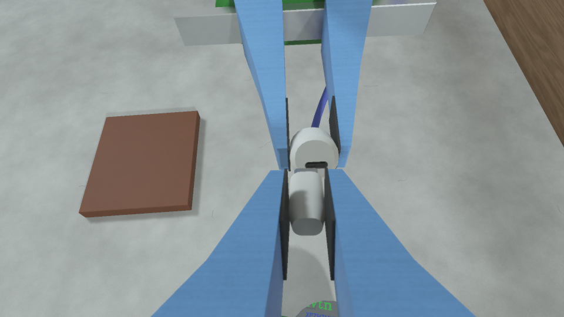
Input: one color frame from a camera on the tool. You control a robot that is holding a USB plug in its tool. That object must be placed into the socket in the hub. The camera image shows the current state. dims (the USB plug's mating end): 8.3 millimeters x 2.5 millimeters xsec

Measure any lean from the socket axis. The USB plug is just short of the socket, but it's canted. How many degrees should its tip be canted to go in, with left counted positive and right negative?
+4.5°
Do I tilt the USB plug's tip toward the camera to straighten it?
No.
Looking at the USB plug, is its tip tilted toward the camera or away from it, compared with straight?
toward
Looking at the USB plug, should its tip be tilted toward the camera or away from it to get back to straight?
away
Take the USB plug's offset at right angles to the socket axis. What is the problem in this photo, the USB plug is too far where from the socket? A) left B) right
A
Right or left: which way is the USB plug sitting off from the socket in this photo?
left
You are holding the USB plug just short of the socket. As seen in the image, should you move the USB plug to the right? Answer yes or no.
Yes
